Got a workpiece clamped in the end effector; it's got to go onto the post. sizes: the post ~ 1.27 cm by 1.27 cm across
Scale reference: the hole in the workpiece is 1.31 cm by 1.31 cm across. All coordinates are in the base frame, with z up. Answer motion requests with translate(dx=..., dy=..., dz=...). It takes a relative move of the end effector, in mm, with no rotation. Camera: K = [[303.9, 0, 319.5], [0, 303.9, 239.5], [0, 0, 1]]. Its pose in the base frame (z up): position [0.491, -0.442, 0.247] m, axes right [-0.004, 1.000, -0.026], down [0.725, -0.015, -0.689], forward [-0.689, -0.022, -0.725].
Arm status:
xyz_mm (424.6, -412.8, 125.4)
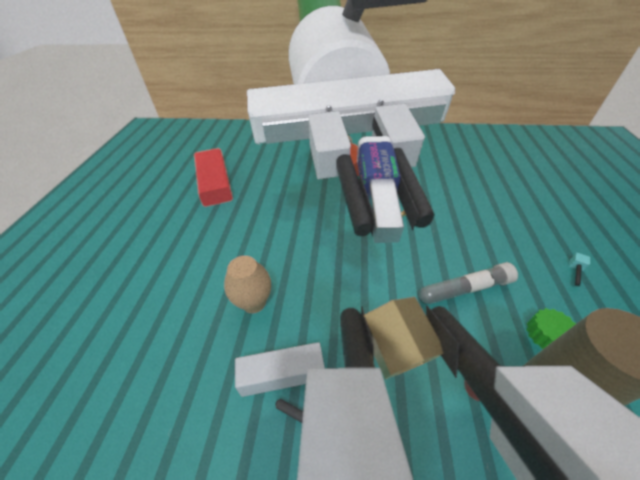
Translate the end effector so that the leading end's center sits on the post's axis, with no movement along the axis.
translate(dx=0.8, dy=4.4, dz=6.1)
